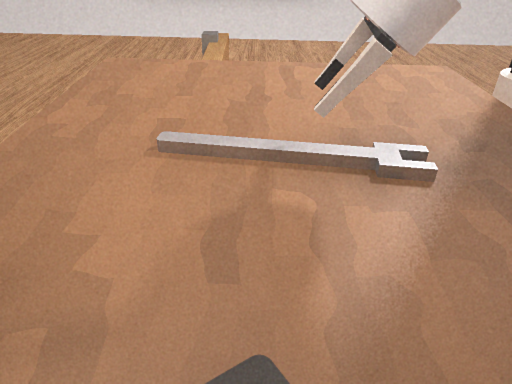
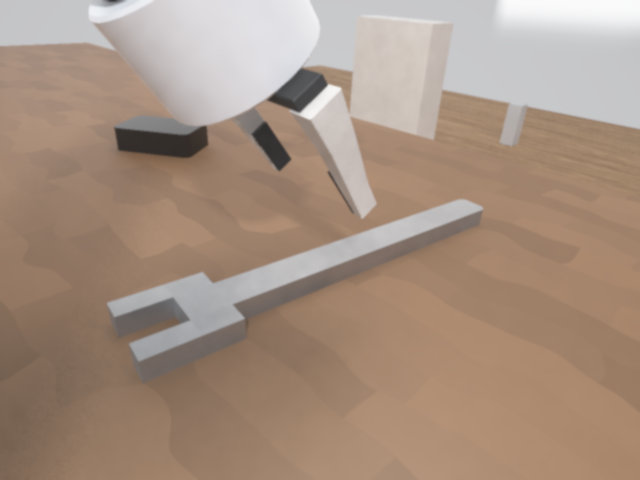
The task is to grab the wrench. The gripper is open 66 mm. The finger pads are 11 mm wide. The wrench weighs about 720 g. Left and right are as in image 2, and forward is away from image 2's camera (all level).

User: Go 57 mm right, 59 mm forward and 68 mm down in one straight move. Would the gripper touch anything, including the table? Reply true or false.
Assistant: true
